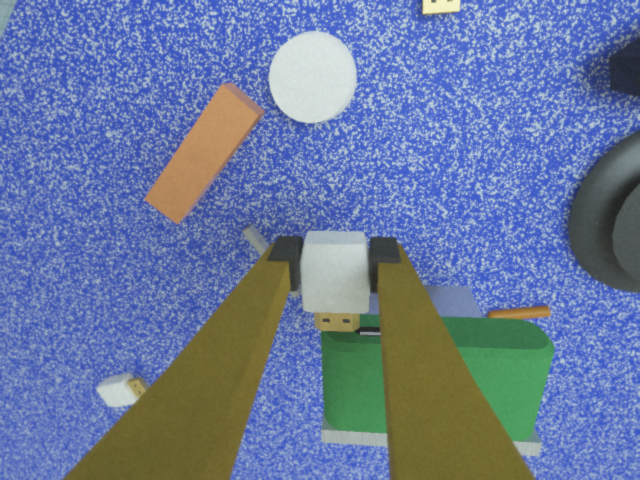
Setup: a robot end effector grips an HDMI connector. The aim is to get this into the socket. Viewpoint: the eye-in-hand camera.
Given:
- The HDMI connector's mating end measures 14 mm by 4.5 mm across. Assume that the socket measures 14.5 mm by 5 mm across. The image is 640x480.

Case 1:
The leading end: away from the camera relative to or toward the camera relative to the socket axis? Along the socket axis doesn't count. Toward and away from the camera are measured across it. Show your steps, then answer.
Leading end at [336, 327], socket at [377, 331]
Gap along the axis ≈ 2.3 mm
Pushed straight in, it lands at [337, 333]
Its miss has a component of 2.7 px toward the camera
Scale that way ≈ 1.98 px/mm
Offset = 2.7 / 1.98 = 1.4 mm
Final answer: Toward

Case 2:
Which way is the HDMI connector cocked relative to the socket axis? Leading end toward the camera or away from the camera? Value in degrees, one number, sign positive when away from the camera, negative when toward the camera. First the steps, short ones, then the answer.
If it were straight, the HDMI connector would be seen about 53° from end-on
It's seen about 51° from end-on
Its rear end leans 53 - 51 = 2° toward the camera, so its leading end points away from the camera
Final answer: 2
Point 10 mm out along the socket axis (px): [378, 305]
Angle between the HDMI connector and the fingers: 87 deg
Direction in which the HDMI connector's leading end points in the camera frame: [0.04, 0.90, 0.44]
